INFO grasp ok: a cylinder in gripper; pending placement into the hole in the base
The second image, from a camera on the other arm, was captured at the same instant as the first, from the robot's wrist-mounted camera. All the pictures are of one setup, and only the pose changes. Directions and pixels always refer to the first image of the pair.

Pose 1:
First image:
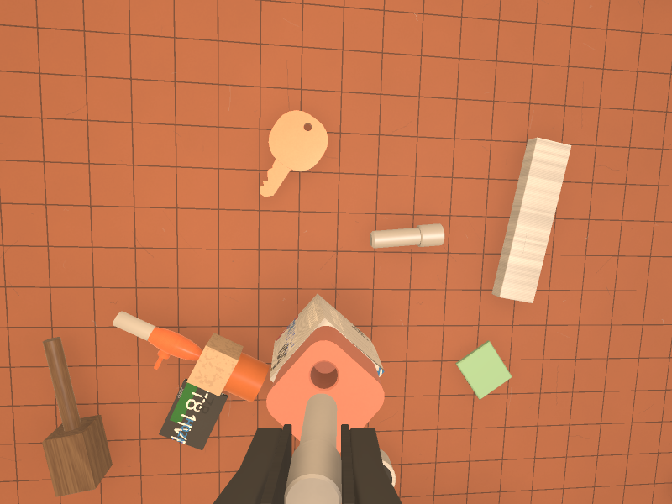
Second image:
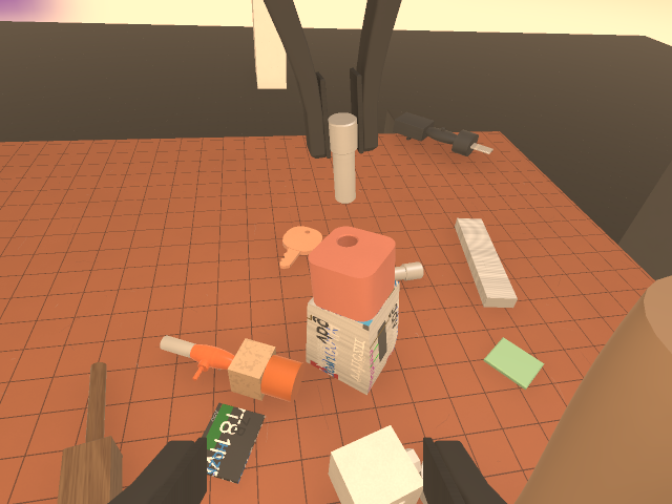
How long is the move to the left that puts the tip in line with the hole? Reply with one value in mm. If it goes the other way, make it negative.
0.1
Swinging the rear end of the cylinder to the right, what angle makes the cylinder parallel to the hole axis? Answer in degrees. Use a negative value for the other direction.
0
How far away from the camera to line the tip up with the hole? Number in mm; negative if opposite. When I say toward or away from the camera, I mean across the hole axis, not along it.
-1.4
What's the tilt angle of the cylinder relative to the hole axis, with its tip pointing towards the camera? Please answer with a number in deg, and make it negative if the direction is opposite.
6
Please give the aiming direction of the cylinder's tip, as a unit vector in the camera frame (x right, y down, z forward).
[0.01, -0.12, 0.99]

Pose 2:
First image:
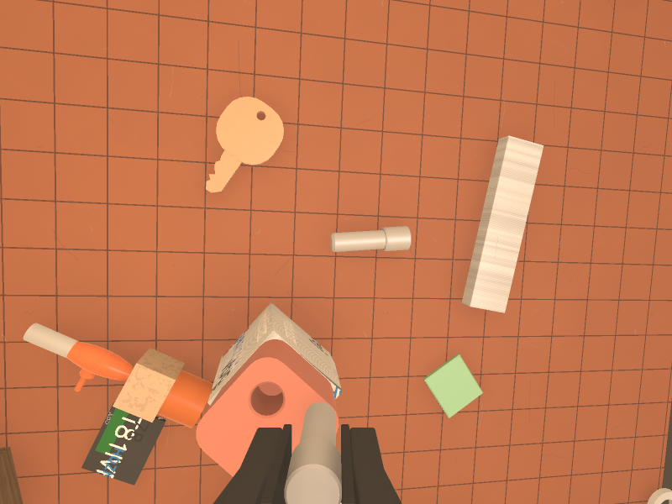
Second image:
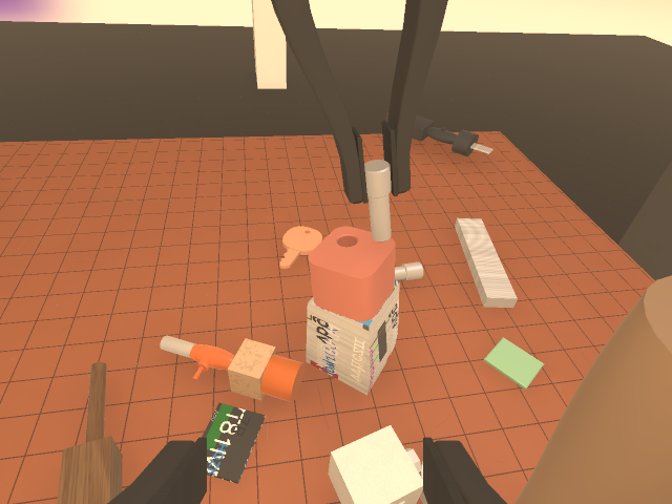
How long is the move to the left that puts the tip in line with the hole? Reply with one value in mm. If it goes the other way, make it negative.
15.7
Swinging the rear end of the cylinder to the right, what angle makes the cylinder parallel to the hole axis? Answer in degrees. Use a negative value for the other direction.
4
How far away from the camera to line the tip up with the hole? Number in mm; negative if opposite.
-3.0
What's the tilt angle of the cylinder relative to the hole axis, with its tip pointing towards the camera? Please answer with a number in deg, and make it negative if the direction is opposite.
1
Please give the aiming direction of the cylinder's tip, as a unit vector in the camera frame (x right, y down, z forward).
[0.00, 0.00, 1.00]

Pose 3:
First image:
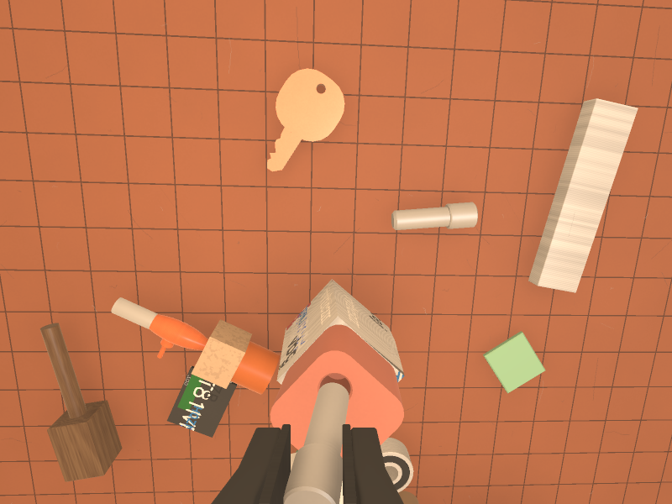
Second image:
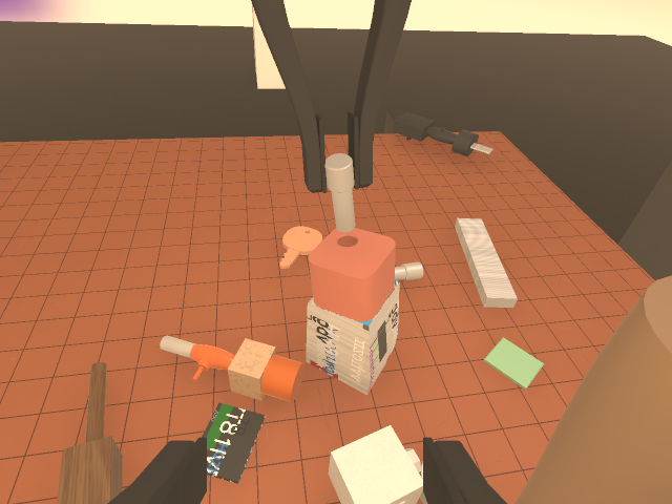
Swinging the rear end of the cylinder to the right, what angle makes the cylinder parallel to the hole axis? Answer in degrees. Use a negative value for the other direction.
3
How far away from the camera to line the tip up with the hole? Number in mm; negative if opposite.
1.8
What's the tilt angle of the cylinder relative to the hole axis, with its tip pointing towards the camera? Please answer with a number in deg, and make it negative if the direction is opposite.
10
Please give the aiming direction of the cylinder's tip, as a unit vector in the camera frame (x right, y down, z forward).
[0.13, -0.29, 0.95]

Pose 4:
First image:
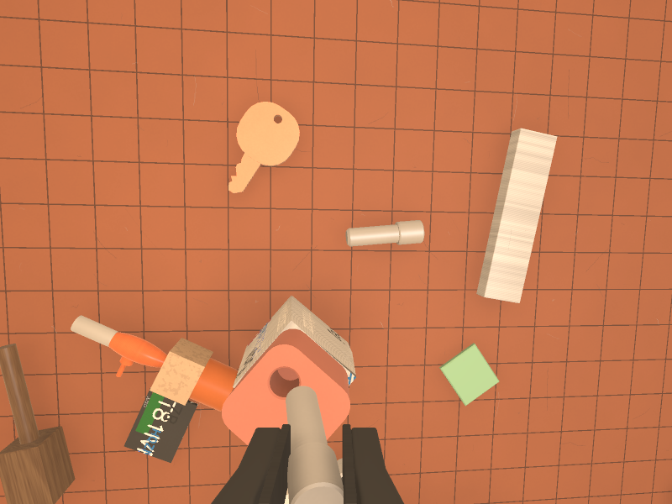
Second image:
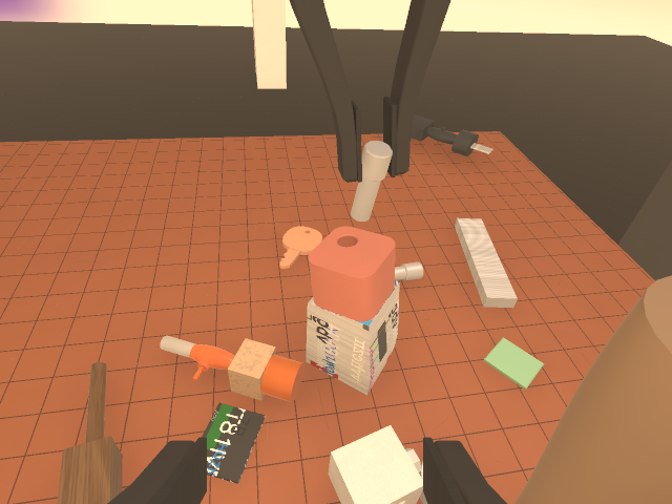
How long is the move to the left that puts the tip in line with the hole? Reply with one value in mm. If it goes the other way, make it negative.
6.1
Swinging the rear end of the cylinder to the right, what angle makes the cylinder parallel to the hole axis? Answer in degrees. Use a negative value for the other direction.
-14
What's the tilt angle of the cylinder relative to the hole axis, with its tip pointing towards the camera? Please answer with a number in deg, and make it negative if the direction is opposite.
10
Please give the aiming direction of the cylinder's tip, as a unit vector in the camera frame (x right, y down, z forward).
[-0.18, -0.24, 0.95]

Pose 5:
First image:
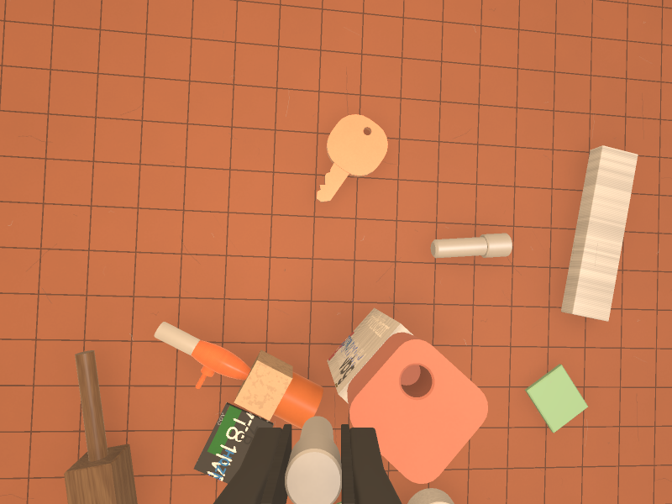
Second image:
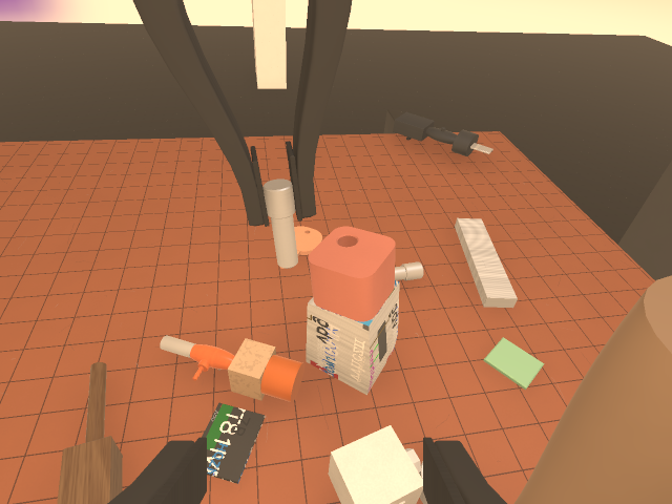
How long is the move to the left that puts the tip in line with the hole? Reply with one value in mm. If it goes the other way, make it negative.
-29.1
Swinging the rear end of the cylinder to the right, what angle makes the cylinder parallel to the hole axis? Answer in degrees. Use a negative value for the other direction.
-2
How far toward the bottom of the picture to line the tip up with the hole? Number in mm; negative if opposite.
-13.3
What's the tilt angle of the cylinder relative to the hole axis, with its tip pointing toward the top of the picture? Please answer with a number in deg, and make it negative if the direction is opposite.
-4
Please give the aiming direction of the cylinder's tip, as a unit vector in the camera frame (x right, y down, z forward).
[-0.03, 0.19, 0.98]
